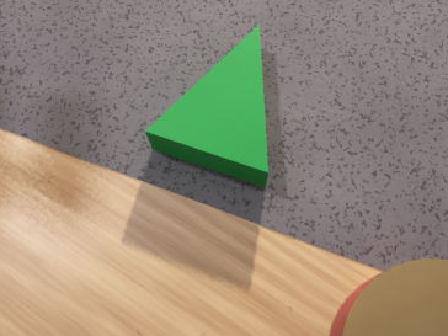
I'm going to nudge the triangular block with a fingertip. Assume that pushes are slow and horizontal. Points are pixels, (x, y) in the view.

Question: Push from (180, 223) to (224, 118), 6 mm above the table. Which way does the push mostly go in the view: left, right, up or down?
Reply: up

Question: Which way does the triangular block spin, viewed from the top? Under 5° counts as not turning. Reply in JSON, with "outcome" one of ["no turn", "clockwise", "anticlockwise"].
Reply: {"outcome": "no turn"}
